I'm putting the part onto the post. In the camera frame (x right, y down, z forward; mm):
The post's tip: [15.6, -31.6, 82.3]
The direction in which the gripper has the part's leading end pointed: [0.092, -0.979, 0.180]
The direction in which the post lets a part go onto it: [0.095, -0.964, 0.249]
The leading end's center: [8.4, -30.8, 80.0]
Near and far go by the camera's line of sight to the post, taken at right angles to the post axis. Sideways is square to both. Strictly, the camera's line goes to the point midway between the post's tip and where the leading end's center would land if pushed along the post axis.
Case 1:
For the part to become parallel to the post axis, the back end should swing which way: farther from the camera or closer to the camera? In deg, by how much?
4 degrees closer
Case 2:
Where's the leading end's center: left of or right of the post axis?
left
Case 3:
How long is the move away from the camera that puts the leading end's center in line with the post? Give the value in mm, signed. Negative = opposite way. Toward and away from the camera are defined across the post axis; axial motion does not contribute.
2.7
